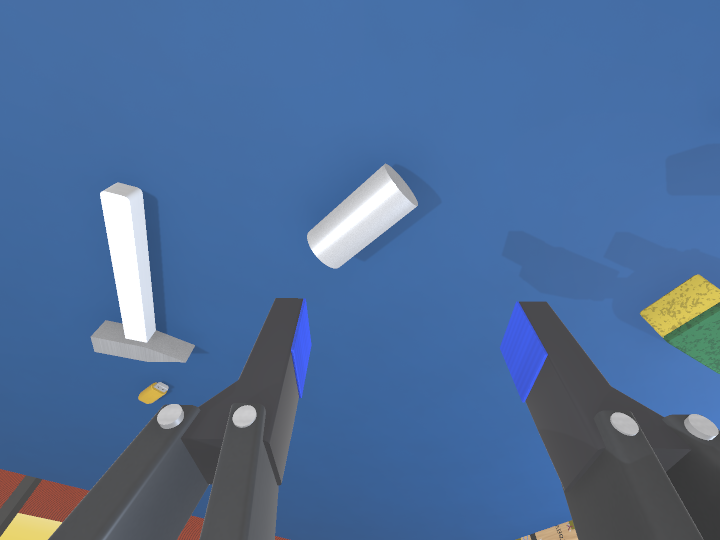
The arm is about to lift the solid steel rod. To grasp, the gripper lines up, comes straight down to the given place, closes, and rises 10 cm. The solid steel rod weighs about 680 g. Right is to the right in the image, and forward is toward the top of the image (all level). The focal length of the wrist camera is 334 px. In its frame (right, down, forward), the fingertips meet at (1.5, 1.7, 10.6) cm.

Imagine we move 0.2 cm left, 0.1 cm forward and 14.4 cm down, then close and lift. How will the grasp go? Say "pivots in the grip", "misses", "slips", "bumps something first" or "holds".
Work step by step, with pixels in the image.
Open fingertips: (337, 169) and (431, 169)
Their height above the table: 2.6 cm
Way in: clear.
The fingers overlap it by 1.1 cm from their tips.
They meet a corner or a slope.
That's too steep for friction to hold.
Answer: slips

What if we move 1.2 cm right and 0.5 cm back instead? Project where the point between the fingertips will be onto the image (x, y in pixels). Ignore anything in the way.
(443, 336)

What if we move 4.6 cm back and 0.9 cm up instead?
(399, 428)
